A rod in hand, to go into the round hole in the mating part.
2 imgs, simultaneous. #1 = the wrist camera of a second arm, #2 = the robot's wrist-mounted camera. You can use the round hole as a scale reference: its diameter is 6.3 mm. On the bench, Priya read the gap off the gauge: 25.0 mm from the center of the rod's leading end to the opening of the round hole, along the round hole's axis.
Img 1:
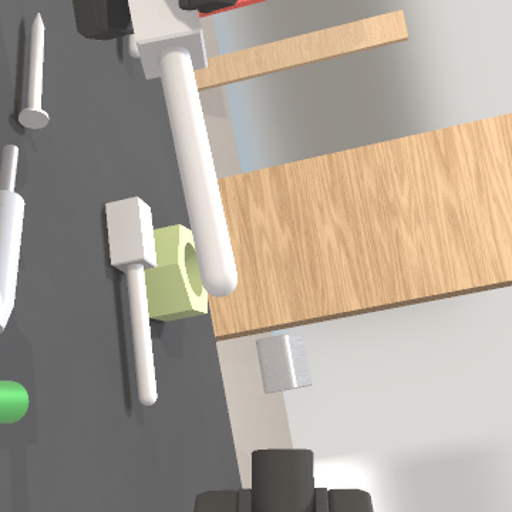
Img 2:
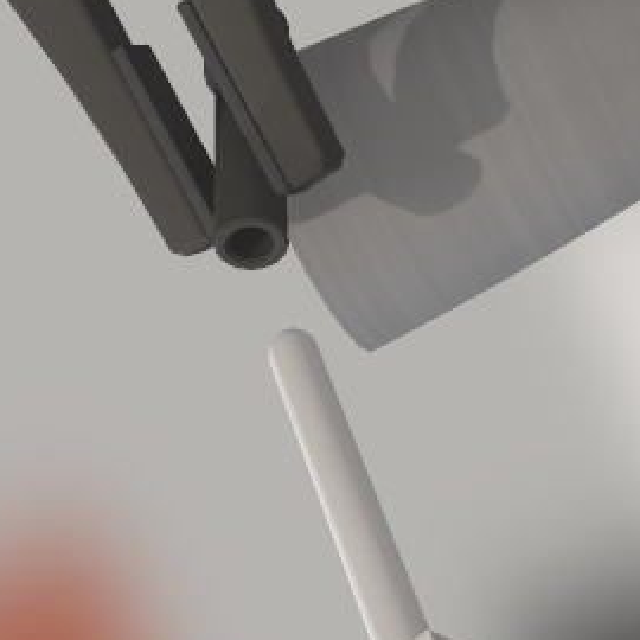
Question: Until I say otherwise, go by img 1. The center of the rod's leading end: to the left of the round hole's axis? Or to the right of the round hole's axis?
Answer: left

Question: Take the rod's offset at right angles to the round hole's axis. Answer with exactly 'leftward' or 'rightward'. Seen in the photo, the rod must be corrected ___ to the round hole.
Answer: rightward

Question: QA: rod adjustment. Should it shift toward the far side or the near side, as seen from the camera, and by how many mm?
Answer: Far side, 5 mm

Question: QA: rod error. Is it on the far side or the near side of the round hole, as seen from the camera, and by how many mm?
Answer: Near side, 5 mm

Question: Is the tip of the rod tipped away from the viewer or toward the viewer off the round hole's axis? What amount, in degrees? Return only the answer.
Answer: 8 deg toward

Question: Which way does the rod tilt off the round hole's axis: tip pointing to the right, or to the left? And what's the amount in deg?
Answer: 11 deg right

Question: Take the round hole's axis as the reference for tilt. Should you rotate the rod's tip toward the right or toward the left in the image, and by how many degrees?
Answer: Toward the left, 11°

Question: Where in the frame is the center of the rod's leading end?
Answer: (223,295)

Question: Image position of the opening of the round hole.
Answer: (282,450)

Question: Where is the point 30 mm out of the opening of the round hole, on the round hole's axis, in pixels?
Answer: (279,272)

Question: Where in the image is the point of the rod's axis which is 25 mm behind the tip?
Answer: (195,164)

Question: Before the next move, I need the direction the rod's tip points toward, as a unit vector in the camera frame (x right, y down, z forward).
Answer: [0.21, 0.90, -0.37]

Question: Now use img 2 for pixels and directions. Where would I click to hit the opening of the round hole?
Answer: (251,246)

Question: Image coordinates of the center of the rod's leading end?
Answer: (287,336)

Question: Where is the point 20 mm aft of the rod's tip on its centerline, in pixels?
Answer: (334,462)

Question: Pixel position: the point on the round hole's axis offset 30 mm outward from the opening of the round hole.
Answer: (255,419)

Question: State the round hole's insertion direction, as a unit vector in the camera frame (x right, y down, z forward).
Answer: [-0.09, -0.74, 0.67]

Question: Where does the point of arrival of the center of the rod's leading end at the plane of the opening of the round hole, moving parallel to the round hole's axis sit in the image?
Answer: (281,193)

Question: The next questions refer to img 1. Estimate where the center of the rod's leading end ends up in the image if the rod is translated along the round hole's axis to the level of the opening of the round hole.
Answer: (223,449)

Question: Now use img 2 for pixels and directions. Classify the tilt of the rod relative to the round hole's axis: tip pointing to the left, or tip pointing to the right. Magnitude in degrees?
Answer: 14 deg left
